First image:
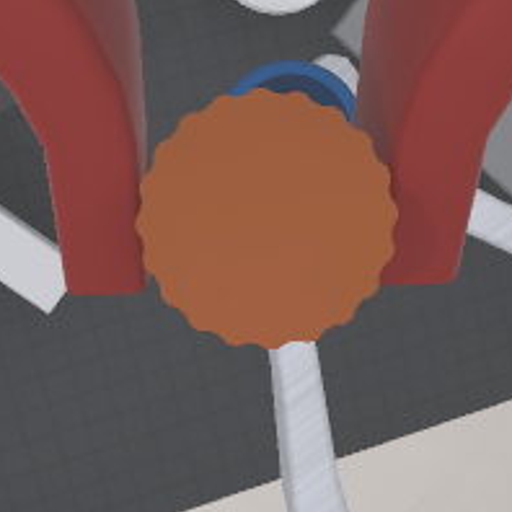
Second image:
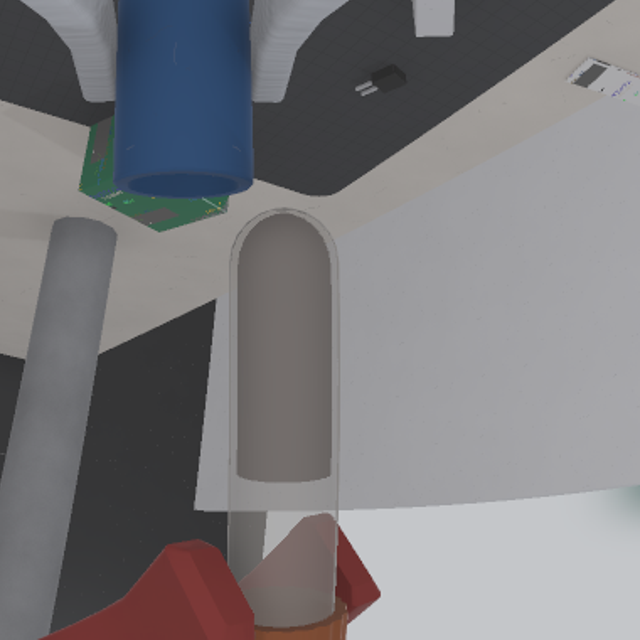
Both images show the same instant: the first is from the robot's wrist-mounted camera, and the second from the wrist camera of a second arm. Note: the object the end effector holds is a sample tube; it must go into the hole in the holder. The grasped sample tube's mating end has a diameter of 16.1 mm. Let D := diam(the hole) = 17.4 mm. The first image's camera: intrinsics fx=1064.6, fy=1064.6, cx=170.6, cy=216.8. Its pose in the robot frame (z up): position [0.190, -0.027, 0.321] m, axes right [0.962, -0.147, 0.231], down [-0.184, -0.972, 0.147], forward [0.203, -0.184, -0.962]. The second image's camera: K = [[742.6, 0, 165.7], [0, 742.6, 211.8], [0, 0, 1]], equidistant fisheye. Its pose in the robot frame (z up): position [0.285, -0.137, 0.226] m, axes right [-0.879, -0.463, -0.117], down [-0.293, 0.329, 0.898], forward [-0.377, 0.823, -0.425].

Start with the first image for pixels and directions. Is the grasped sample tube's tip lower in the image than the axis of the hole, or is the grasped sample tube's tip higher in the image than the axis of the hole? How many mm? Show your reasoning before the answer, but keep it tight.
Leading end at (232, 220), hole at (291, 133)
Gap along the axis ≈ 4.4 mm
Pushed straight in, it lands at (231, 220)
Its miss has a component of 87.1 px toward the bottom of the picture
Scale that way ≈ 6.84 px/mm
Offset = 87.1 / 6.84 = 12.7 mm
Answer: lower, 12.7 mm
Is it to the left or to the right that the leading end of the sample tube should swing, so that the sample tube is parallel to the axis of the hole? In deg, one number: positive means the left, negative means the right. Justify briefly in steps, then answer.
Leading end at (232, 220)
50 mm back along its center line: (252, 219)
If it were straight, that would be at (254, 219)
The difference has a component of 2.6 px to the left
At about 10.51 px/mm, that's 2.6 / 10.51 = 0.2 mm
Its tail end leans asin(0.2 / 50) = 0° that way
Answer: 0
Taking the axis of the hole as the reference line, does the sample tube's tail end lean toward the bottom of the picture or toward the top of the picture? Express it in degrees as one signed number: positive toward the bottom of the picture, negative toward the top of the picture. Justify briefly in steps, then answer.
Leading end at (232, 220)
50 mm back along its center line: (252, 219)
If it were straight, that would be at (254, 219)
The difference has a component of 0.1 px toward the bottom of the picture
At about 10.5 px/mm, that's 0.1 / 10.5 = 0.0 mm
Its tail end leans asin(0.0 / 50) = 0° that way
Answer: 0
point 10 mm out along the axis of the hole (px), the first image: (298, 127)
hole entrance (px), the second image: (183, 186)
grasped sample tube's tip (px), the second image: (283, 209)
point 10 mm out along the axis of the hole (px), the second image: (182, 251)
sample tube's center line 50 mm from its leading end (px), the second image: (282, 548)
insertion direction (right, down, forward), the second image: [0.01, -0.99, 0.17]
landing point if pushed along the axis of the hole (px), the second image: (282, 180)
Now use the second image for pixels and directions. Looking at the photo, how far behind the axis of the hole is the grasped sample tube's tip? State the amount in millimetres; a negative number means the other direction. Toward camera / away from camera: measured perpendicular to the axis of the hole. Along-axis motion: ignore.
-3.8
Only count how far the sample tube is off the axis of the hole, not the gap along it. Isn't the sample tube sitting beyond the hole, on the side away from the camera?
No
